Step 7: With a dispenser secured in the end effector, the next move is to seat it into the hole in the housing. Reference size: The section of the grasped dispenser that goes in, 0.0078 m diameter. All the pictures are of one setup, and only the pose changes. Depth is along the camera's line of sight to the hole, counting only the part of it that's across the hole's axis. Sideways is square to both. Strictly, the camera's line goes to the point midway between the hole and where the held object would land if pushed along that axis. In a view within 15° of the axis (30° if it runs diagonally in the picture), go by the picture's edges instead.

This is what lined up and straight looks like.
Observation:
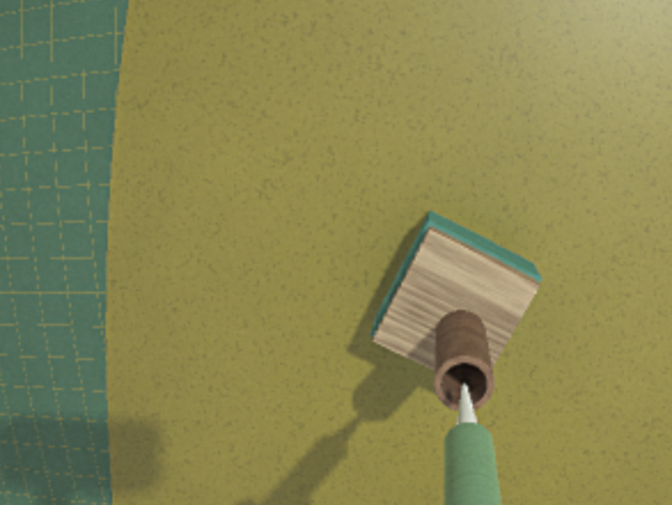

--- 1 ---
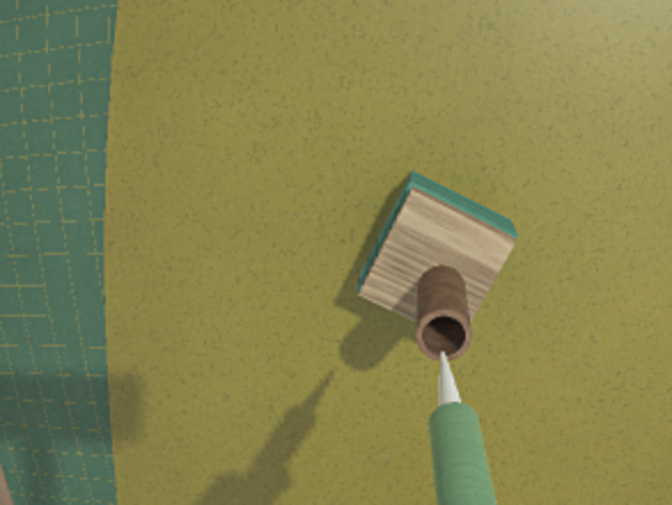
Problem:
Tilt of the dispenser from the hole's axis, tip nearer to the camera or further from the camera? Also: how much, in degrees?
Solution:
3° nearer

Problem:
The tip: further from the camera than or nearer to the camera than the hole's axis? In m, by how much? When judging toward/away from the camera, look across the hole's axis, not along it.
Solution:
0.0048 m nearer
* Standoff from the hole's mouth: 0.0255 m

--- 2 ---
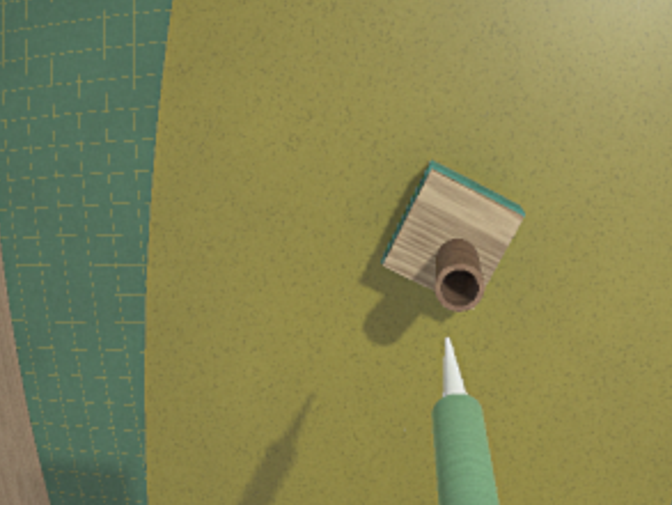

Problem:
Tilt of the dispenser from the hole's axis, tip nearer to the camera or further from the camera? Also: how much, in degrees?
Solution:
11° nearer

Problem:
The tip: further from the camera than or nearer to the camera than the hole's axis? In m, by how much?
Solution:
0.0006 m nearer

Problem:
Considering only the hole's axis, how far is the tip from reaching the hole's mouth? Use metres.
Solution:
Unclear at this size: probably 0.0580 to 0.0880 m. A closer look would help.

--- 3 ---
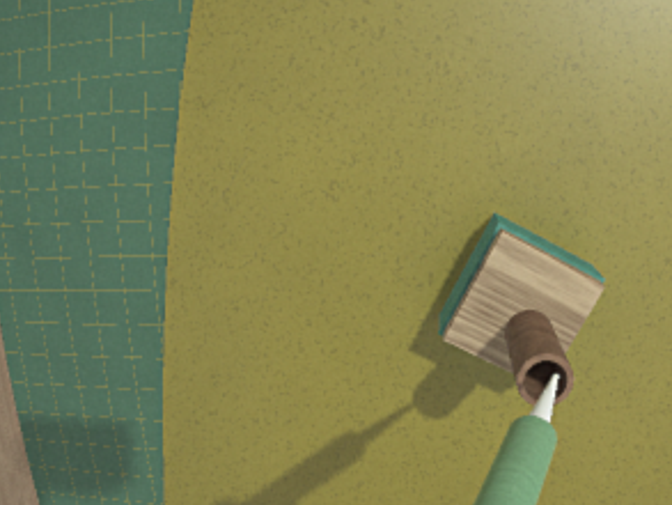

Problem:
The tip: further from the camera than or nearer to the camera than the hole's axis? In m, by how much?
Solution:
0.0073 m nearer
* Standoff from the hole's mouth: 0.0148 m

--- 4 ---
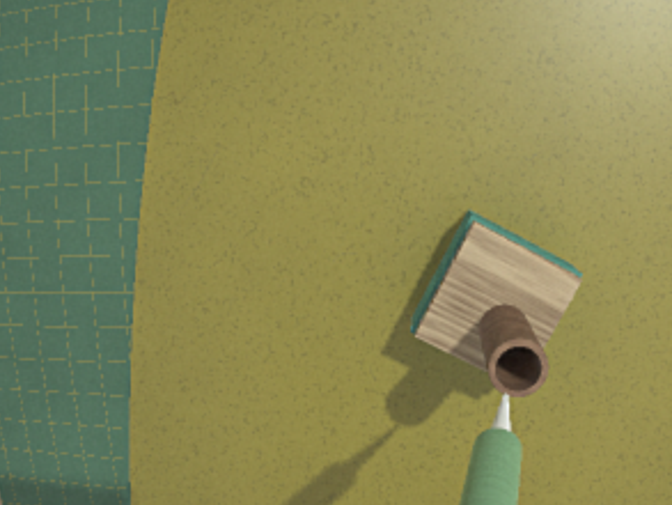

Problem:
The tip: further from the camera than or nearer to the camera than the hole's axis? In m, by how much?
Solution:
0.0072 m further
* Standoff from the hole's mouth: 0.0016 m

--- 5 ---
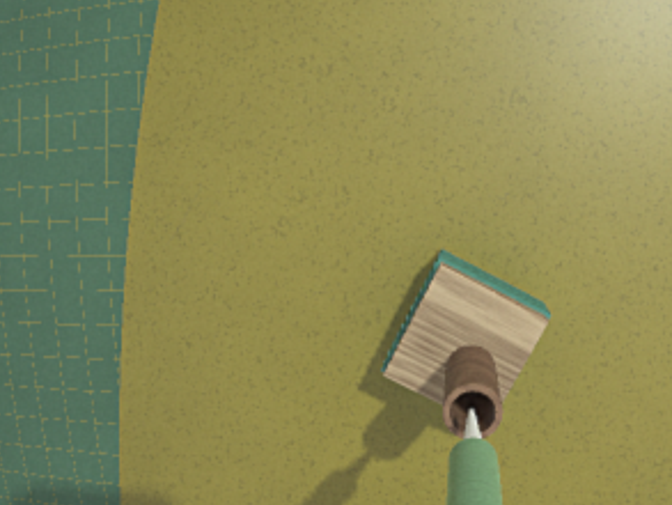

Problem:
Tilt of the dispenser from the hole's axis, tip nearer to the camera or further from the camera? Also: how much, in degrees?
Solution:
0°

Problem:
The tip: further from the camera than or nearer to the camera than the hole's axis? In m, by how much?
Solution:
0.0007 m nearer
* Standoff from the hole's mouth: 0.0003 m

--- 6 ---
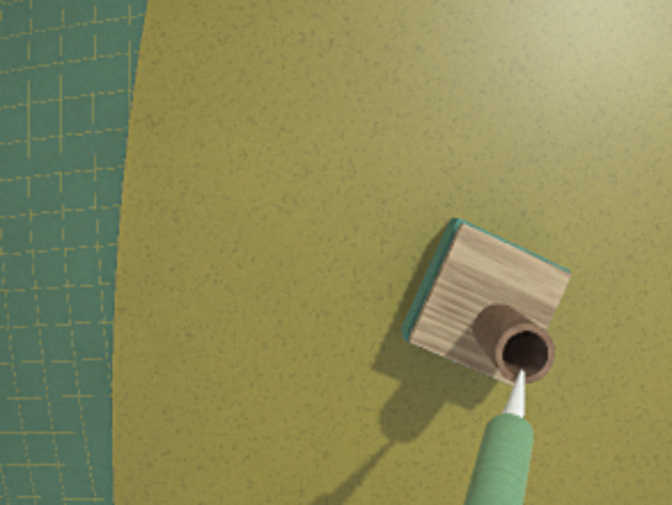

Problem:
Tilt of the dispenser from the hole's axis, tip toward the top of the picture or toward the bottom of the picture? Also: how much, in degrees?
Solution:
12° up

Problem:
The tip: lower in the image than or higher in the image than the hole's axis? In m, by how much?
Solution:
0.0058 m lower

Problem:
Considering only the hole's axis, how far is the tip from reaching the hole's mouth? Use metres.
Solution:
Unclear at this size: probably 0.0000 to 0.0220 m. A closer look would help.

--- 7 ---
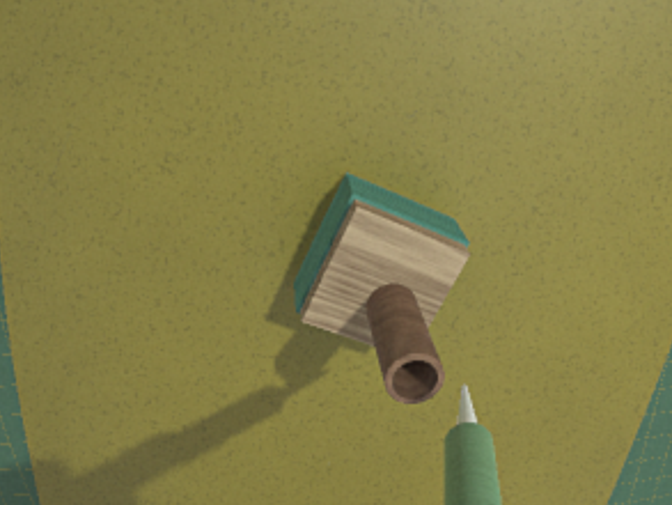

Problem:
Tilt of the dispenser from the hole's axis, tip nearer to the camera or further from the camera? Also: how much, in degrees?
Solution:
15° further

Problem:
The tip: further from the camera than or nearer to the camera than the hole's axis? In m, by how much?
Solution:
0.0061 m further
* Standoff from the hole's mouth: 0.0050 m
